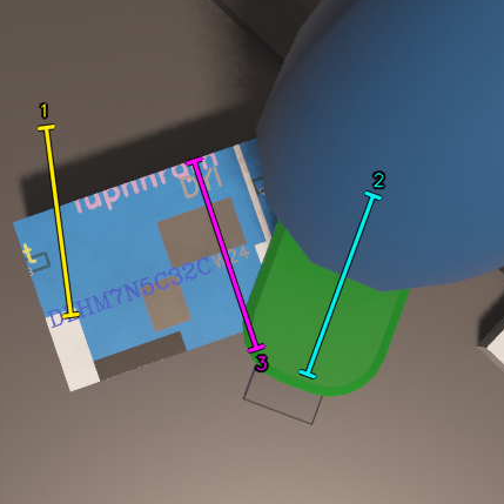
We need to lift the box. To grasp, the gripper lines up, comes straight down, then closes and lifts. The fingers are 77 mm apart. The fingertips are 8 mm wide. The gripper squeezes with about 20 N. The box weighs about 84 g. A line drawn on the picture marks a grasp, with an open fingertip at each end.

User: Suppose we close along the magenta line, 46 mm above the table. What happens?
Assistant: The fingers miss it, and close on air.
